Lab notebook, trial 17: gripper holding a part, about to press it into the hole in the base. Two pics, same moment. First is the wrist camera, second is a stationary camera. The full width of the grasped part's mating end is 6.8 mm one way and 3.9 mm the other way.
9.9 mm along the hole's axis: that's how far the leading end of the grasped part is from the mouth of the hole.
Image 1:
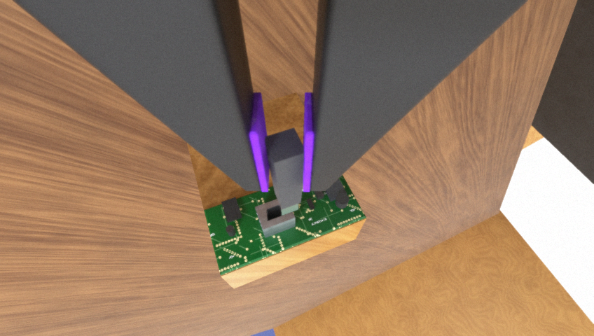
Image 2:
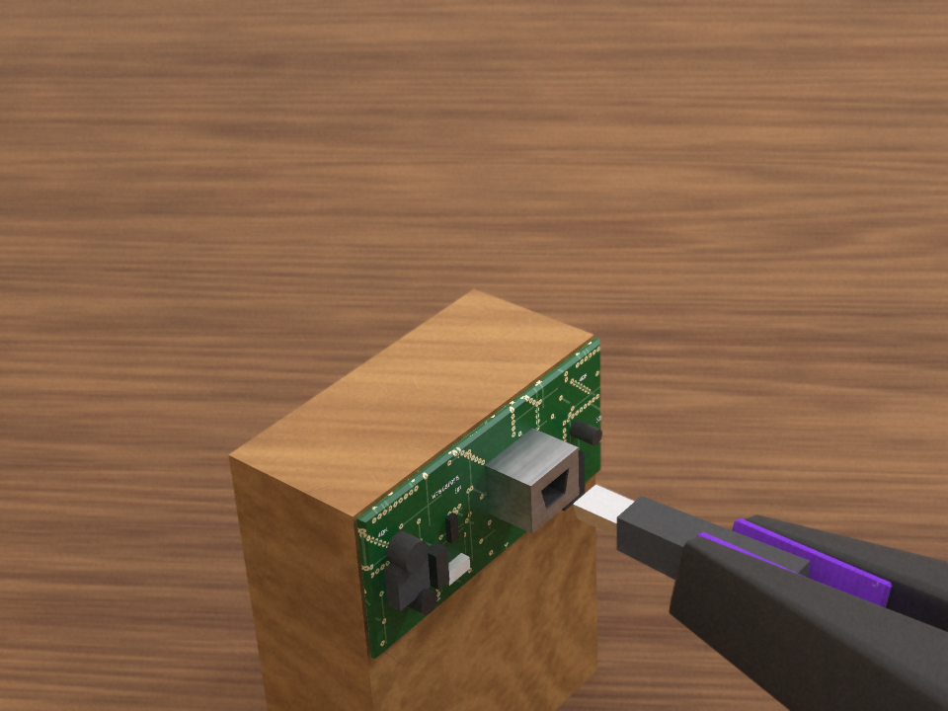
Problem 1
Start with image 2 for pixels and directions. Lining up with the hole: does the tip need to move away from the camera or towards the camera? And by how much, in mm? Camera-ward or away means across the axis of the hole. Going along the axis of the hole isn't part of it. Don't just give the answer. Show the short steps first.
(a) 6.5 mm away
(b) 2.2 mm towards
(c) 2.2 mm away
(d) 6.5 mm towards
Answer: Image 2: tip at (584, 502), hole at (555, 490)
Image 1: tip at (288, 208), hole at (274, 212)
Let g be the gap along the axis, d the offset away from image 2's camera, and s the offset downward in image 2
s ≈ -0.1 mm
In image 2 it looks 5.5 mm out along the axis: 0.87 g + 0.48 d = 5.5
In image 1 it looks 5.4 mm across the axis (right is positive): -0.84 d + 0.55 s = 5.4
Solving: g = 9.9 mm, d = -6.5 mm
Answer: a

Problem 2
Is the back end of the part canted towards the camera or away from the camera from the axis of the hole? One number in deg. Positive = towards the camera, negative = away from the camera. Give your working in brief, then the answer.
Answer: If it were straight, the part would be seen about 62° from end-on
It's seen about 62° from end-on
Its back end leans 62 - 62 = 0°
Answer: 0

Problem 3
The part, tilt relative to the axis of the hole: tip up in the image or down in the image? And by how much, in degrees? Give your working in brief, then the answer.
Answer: Tip at (584, 502)
10 mm back along its center line: (631, 523)
If it were straight, that would be at (631, 523)
The difference has a component of 0.0 px up in the image
At about 5.8 px/mm, that's 0.0 / 5.8 = 0.0 mm
Its back end leans asin(0.0 / 10) = 0° that way
Answer: 0 degrees
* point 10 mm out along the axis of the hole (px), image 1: (273, 202)
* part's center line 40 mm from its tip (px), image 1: (284, 149)
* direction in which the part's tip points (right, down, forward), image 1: [0.00, 0.52, 0.85]
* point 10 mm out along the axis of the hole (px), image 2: (600, 510)
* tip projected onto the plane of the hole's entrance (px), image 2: (539, 482)
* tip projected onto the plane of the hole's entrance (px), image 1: (288, 217)

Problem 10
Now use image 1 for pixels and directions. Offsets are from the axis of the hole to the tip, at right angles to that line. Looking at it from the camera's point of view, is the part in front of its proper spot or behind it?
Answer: front
